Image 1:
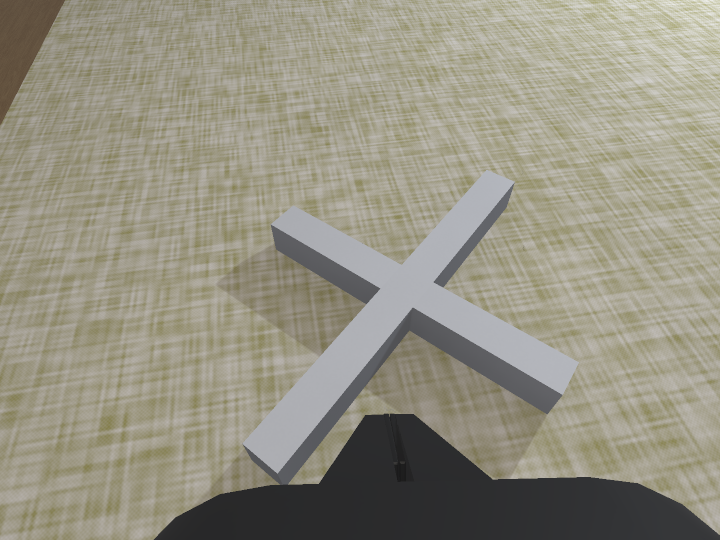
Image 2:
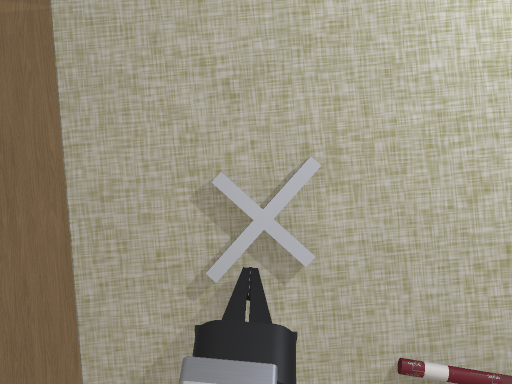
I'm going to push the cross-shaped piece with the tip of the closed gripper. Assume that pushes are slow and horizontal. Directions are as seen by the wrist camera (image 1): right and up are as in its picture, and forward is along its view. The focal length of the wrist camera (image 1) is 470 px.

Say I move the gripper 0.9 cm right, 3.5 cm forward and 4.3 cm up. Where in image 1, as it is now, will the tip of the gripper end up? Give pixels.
(406, 291)

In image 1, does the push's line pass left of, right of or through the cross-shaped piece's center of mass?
Through it

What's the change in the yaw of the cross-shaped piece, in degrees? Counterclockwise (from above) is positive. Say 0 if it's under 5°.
0
